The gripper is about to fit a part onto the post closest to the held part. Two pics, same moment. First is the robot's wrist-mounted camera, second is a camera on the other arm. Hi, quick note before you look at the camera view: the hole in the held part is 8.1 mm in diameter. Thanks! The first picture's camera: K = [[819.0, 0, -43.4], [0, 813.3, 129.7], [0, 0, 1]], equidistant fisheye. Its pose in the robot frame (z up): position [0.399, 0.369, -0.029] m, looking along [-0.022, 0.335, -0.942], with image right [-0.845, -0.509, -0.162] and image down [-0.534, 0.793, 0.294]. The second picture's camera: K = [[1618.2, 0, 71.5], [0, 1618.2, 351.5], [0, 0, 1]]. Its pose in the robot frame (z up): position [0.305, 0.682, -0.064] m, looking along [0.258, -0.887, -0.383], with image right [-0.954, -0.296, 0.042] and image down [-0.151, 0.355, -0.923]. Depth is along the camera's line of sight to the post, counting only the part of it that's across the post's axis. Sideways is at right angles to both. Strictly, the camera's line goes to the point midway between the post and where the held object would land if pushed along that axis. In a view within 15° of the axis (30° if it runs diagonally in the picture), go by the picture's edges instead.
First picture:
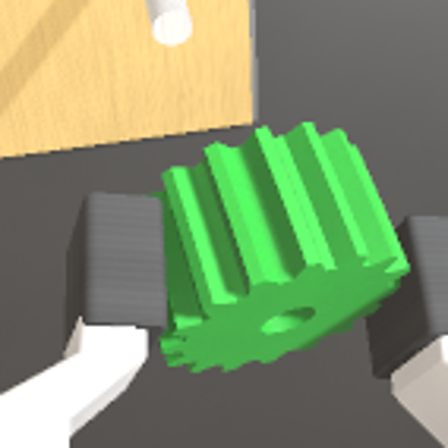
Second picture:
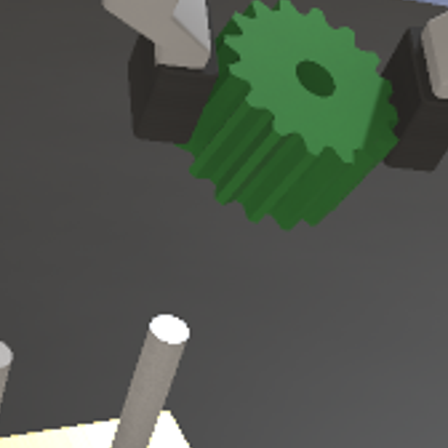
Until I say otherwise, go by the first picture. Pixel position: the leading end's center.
[245, 197]
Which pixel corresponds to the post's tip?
[172, 28]
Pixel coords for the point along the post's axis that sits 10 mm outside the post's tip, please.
[180, 58]
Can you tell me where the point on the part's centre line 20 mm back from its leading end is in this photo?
[287, 318]
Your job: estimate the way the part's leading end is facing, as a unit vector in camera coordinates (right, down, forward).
[-0.13, -0.79, 0.59]
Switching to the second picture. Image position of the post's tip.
[169, 329]
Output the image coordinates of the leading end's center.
[256, 148]
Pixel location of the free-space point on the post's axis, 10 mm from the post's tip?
[182, 293]
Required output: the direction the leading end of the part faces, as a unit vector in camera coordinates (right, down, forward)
[-0.42, 0.50, 0.75]
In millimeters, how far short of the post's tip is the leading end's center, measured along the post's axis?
46 mm
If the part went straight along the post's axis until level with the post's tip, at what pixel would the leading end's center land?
[192, 328]
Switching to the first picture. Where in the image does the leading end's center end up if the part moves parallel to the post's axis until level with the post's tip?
[198, 27]
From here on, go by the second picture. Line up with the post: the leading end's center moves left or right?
Left
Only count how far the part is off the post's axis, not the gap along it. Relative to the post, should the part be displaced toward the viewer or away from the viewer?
Toward the viewer
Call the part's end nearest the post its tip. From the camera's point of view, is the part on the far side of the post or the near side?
The far side
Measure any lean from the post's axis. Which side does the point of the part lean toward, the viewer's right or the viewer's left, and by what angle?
The viewer's left, 16°
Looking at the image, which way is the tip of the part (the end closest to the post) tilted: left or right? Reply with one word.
left
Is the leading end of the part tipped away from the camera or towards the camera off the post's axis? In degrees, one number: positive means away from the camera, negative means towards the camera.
7
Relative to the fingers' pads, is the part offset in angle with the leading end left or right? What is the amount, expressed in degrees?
Left, 12°
